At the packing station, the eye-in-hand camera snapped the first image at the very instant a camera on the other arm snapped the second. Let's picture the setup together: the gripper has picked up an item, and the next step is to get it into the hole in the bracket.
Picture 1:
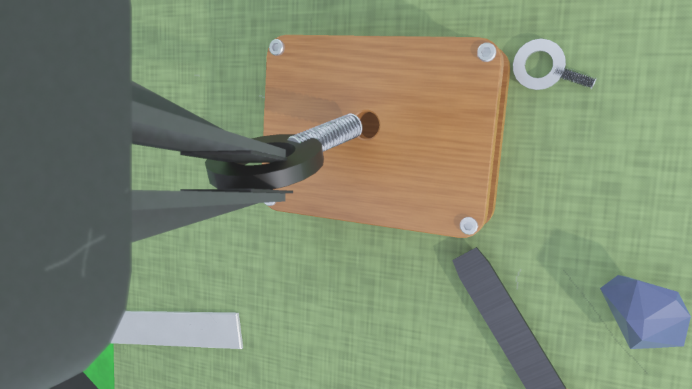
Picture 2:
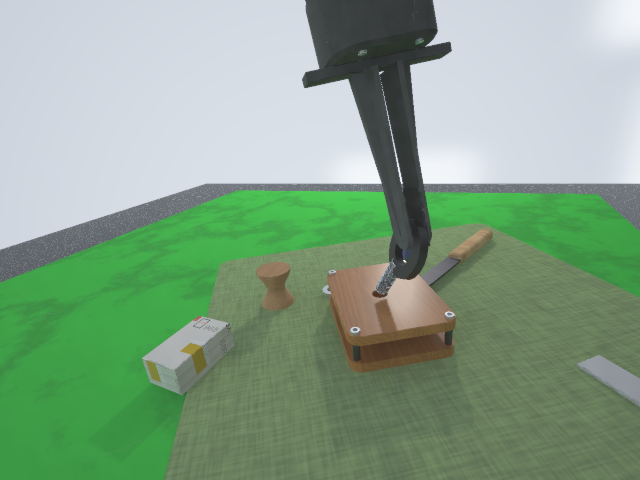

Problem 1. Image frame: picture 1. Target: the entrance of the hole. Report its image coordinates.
[365, 125]
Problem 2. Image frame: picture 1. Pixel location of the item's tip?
[354, 125]
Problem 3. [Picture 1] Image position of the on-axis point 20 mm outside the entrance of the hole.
[346, 125]
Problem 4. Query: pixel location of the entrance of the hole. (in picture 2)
[379, 293]
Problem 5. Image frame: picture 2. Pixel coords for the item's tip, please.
[381, 289]
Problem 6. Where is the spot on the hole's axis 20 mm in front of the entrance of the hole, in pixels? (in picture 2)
[379, 270]
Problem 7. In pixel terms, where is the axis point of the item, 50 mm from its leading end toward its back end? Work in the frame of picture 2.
[411, 243]
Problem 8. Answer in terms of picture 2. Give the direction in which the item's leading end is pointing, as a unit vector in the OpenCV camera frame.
[-0.28, 0.71, 0.64]
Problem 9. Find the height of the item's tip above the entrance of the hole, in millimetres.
5 mm
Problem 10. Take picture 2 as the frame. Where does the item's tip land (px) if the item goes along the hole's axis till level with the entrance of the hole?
[381, 295]
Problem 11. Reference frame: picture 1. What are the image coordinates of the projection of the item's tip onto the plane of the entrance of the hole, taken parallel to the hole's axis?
[358, 125]
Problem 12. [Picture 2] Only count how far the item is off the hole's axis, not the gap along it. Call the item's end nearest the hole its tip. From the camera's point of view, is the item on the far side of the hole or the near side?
The near side
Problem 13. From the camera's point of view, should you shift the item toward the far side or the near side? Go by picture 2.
The far side
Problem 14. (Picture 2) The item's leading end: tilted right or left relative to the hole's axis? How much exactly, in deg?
Left, 24°
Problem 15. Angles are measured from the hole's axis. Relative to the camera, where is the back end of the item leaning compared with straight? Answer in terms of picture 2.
Toward the camera
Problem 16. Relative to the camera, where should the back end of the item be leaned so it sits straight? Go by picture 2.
Away from the camera
